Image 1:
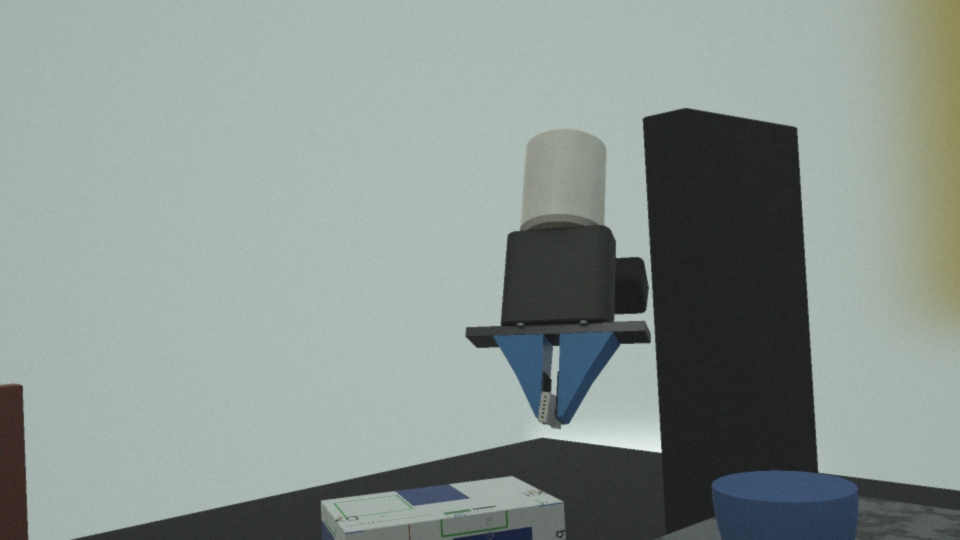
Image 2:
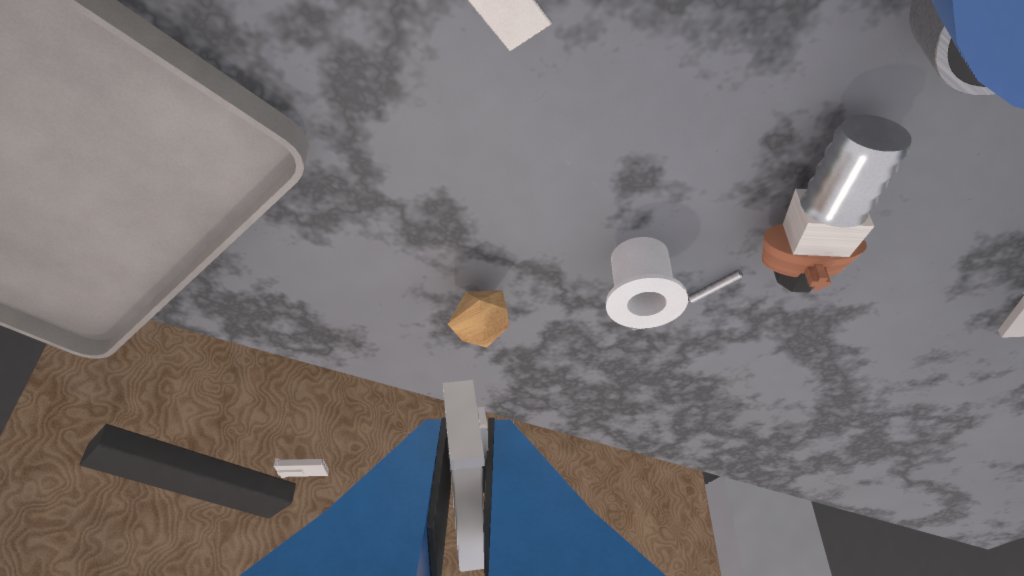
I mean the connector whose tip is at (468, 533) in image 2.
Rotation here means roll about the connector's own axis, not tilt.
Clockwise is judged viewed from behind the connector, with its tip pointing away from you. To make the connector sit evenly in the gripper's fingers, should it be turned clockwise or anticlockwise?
Clockwise
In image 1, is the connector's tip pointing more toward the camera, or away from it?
Toward
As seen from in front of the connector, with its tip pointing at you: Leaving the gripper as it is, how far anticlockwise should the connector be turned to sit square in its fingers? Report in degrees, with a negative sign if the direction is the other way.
8
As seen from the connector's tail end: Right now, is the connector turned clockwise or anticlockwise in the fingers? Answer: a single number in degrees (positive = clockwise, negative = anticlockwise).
-8
